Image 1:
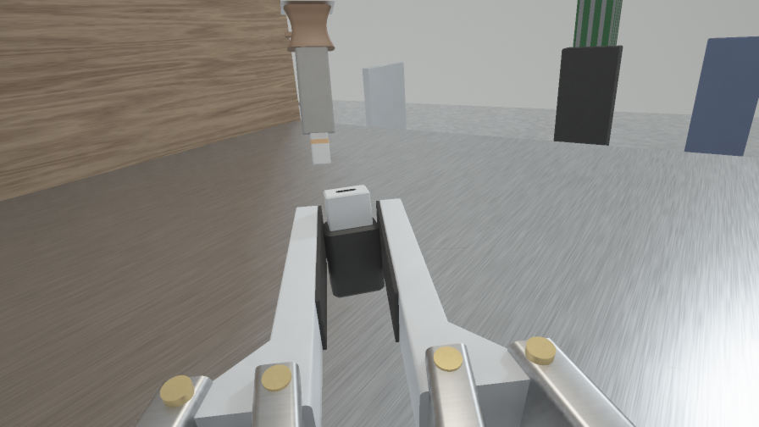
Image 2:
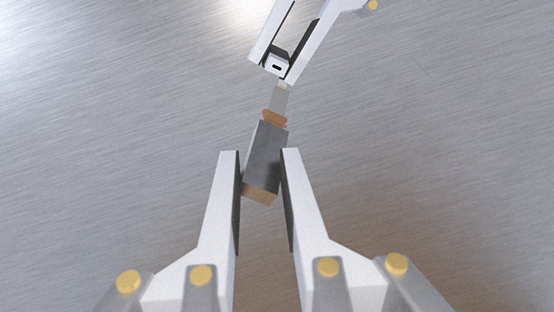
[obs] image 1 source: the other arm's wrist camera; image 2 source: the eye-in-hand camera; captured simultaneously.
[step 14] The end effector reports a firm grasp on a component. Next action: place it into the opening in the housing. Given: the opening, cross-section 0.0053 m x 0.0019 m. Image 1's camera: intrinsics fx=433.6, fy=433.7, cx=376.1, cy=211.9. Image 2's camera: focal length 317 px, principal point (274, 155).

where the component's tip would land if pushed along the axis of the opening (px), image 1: (325, 189)
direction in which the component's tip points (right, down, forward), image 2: [0.14, -0.69, 0.71]
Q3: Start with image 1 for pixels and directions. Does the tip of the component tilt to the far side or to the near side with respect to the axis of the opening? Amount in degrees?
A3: 17.5 degrees to the near side
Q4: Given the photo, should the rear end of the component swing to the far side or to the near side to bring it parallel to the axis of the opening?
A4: near side
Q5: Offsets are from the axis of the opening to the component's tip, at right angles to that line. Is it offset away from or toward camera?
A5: Away
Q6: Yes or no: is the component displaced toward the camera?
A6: No
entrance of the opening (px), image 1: (345, 190)
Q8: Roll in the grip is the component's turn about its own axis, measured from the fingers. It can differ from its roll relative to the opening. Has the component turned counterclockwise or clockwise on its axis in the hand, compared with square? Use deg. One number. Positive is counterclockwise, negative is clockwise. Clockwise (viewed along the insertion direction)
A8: -23.4
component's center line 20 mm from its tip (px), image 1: (314, 86)
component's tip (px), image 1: (321, 163)
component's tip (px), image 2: (283, 81)
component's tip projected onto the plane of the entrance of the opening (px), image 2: (282, 77)
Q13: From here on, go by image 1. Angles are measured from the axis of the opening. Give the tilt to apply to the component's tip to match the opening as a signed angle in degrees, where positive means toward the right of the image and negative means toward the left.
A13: +2.0°
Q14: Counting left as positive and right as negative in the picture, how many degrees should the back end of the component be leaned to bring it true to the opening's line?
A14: 2.0°
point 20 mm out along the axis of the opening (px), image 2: (278, 78)
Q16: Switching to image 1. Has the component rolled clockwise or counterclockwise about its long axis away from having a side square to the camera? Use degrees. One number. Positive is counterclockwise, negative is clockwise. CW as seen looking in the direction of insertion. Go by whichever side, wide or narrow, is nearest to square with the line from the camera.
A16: 4.4
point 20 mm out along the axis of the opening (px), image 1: (336, 111)
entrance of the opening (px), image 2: (276, 67)
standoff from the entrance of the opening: 7.0 mm
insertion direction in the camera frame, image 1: [0.09, 0.95, 0.31]
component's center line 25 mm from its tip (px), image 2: (276, 110)
